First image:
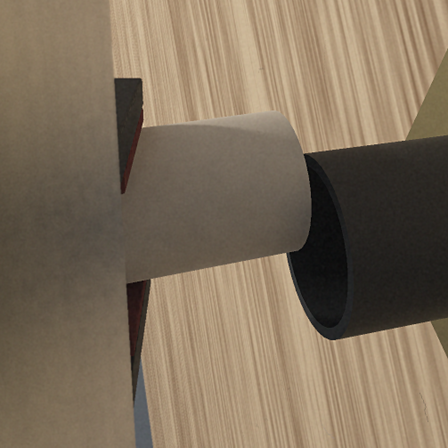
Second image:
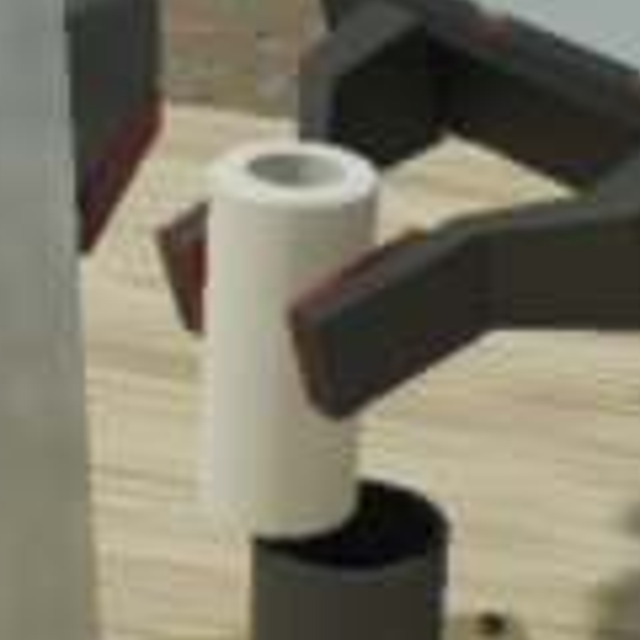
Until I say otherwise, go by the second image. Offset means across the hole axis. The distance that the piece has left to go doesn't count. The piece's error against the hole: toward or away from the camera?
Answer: Away

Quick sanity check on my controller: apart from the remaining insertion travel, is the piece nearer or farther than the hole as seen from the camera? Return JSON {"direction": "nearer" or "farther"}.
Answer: {"direction": "farther"}

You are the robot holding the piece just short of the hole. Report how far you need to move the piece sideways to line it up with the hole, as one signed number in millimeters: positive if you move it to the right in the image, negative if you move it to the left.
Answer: +10.6 mm

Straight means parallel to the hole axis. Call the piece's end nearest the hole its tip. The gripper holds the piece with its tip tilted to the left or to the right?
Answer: The tip is tilted to the left.
